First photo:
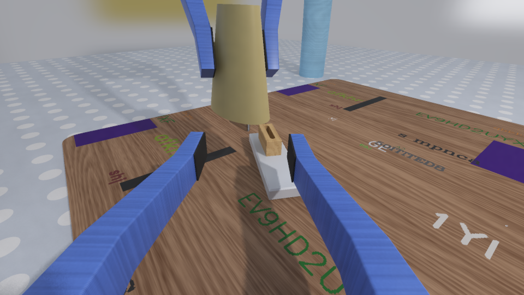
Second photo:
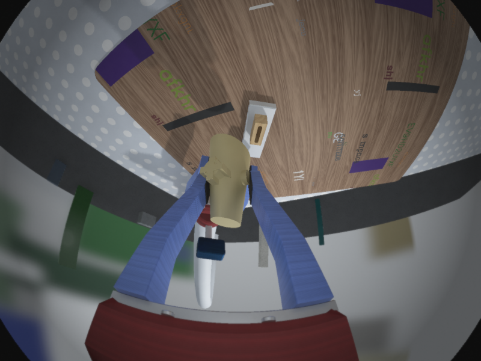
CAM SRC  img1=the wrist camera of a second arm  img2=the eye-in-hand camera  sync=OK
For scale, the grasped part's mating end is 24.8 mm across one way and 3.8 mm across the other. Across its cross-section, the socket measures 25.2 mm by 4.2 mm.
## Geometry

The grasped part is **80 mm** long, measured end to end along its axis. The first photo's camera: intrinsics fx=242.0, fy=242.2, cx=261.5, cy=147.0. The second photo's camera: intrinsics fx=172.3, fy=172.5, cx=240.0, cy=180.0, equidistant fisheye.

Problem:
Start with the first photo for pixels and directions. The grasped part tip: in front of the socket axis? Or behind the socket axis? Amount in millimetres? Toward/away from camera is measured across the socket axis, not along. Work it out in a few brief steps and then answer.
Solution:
The first photo: tip at (239, 125), socket at (269, 131)
The second photo: tip at (231, 143), socket at (258, 134)
Let g be the gap along the axis, d the offset away from the first photo's camera, and s the offset to the right in the first photo
s ≈ -24.3 mm
In the first photo it looks 3.9 mm out along the axis: 0.9 g + 0.44 d + 0.03 s = 3.9
In the second photo it looks 8.1 mm out along the axis: 0.72 g - 0.65 d + 0.26 s = 8.1
Solving: g = 10.4 mm, d = -10.7 mm
Answer: 10.7 mm in front
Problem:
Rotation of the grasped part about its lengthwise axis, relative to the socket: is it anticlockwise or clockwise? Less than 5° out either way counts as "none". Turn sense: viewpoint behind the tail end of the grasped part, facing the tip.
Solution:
anticlockwise
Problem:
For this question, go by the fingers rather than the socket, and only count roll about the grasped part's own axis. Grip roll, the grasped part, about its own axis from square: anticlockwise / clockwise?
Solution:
anticlockwise
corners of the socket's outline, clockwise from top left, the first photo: (263, 125), (268, 125), (275, 138), (270, 138)
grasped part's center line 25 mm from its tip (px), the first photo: (238, 94)
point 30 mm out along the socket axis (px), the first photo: (270, 96)
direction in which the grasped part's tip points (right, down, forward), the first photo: [-0.04, 0.87, 0.50]
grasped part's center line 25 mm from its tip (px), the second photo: (230, 164)
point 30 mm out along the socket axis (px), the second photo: (258, 158)
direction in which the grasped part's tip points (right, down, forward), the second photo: [0.03, -0.88, 0.48]
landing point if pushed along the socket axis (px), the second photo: (232, 136)
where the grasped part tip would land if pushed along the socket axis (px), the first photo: (239, 137)
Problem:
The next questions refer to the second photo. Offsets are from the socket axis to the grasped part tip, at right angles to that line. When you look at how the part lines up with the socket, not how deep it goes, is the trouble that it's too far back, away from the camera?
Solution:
Yes
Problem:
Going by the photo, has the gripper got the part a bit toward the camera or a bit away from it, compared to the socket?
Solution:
A bit away from the camera, 3.8 mm.
